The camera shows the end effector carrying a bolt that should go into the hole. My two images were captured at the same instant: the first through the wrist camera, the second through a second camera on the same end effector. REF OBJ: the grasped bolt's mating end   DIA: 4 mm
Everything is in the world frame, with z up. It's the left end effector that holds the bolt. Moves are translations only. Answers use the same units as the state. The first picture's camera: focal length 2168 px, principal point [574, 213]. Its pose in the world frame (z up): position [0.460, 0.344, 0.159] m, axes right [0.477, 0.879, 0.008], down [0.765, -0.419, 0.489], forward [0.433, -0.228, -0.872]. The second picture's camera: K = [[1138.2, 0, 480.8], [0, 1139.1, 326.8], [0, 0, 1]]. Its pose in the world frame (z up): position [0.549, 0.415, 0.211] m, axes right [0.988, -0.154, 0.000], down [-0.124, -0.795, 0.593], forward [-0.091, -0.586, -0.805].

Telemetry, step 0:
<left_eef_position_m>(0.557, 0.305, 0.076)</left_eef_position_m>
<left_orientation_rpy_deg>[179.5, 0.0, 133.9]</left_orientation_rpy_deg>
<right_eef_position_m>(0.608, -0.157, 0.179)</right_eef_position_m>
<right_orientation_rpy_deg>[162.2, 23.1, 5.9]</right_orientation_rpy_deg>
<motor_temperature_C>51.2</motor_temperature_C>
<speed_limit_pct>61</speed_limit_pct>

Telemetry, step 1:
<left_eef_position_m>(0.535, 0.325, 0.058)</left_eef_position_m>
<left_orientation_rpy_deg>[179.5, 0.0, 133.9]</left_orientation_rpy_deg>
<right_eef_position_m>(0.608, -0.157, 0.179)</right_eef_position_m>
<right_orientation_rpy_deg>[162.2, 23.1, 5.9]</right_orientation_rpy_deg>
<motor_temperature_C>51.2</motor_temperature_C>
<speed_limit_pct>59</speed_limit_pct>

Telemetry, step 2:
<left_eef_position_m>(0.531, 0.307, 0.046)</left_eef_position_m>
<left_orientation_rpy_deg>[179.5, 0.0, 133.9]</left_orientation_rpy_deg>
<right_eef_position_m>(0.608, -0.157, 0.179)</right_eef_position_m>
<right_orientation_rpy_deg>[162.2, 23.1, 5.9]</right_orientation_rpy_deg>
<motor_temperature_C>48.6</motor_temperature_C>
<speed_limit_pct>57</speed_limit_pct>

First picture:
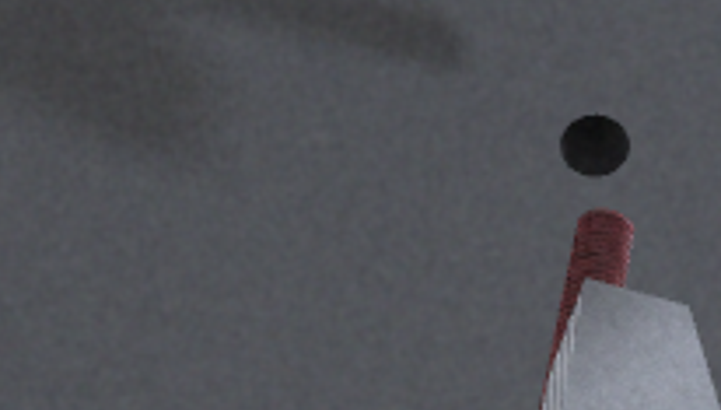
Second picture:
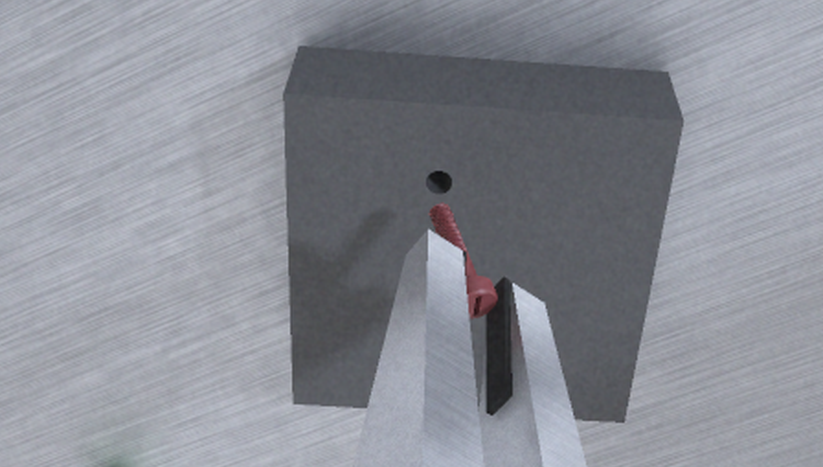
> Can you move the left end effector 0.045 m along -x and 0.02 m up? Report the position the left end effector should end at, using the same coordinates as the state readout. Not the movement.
(0.486, 0.307, 0.066)
